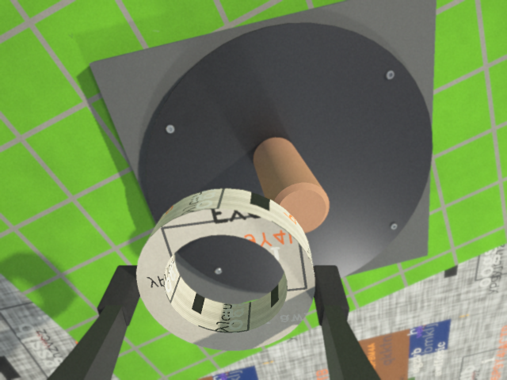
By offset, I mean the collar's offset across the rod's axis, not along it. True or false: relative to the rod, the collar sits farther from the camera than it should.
False
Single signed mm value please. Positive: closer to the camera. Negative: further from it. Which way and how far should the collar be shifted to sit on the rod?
-12.3
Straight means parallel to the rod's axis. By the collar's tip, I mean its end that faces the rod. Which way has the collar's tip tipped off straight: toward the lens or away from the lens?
Away from the lens, by 4°.
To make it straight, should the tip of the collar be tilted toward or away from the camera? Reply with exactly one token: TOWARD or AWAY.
TOWARD
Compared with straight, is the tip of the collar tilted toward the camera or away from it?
The tip is tilted 4° away from the camera.
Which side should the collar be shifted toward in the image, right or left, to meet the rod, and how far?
Right, 28.2 mm
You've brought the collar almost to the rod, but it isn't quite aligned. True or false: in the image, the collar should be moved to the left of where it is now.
False
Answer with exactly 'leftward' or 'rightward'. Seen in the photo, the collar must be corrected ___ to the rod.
rightward
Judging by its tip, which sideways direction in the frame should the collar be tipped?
Left
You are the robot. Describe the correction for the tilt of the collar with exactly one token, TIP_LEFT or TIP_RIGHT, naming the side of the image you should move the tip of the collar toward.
TIP_LEFT
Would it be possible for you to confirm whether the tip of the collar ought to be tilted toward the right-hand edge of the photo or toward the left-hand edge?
It ought to be tilted toward the left-hand edge.
